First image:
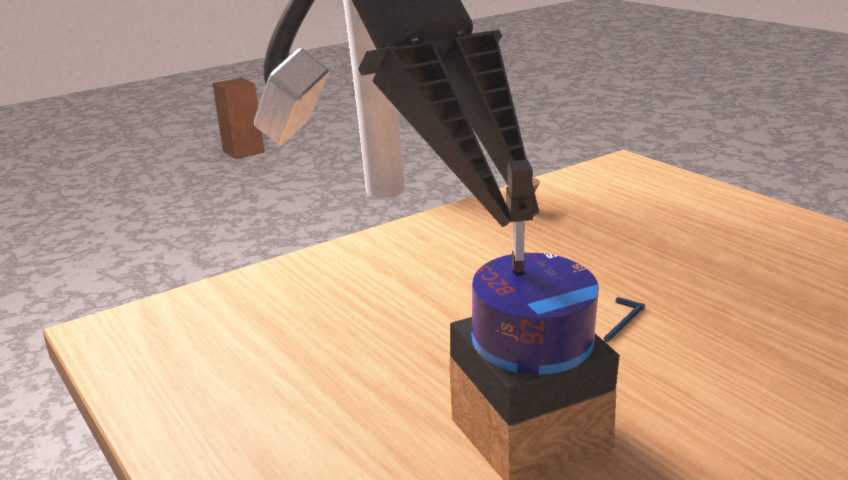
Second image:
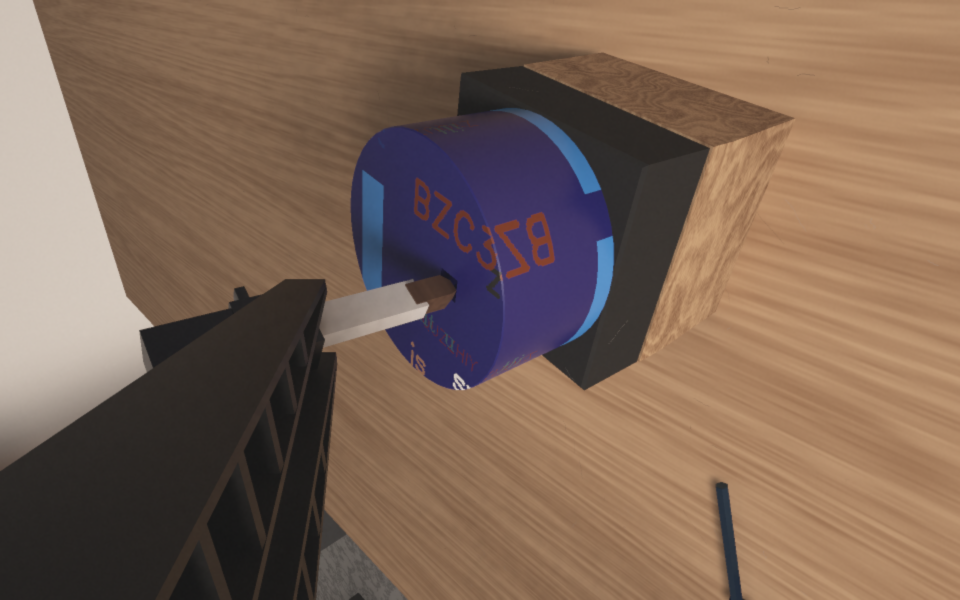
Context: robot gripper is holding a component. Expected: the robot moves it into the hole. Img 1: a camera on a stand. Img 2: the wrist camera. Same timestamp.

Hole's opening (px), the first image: (519, 272)
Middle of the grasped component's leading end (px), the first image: (518, 270)
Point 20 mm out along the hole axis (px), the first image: (520, 243)
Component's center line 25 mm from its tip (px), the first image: (518, 236)
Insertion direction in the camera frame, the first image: [0.02, 0.88, 0.48]
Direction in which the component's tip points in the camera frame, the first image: [0.04, 0.85, 0.53]
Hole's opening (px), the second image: (448, 285)
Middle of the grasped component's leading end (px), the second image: (451, 289)
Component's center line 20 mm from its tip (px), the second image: (383, 308)
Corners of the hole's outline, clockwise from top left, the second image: (441, 267), (457, 280), (455, 303), (439, 289)
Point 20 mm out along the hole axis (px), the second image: (382, 308)
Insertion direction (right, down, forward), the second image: [0.78, -0.29, 0.55]
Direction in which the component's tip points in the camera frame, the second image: [0.80, -0.24, 0.55]
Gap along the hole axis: 0.3 mm
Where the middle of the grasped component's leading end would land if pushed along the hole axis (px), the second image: (452, 289)
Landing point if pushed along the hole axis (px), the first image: (518, 271)
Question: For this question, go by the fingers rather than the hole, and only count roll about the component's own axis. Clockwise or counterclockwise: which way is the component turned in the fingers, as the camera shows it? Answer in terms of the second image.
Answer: clockwise
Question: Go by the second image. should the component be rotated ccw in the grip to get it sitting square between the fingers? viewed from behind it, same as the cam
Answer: yes
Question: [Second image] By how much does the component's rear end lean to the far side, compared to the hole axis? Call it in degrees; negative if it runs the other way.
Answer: 0
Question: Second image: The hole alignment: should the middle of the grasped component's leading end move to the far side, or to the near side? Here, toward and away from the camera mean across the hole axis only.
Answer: Far side
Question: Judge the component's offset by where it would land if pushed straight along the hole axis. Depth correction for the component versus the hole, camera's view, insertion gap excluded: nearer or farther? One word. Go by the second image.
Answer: farther
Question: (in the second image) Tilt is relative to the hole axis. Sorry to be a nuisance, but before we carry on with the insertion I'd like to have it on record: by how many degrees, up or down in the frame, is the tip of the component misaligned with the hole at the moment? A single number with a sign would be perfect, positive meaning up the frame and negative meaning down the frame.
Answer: -3°
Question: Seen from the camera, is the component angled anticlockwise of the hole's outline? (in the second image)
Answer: No
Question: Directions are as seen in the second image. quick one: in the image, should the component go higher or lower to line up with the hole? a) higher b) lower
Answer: a
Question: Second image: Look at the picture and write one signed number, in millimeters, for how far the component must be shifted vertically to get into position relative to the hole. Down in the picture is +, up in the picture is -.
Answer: -1.2 mm
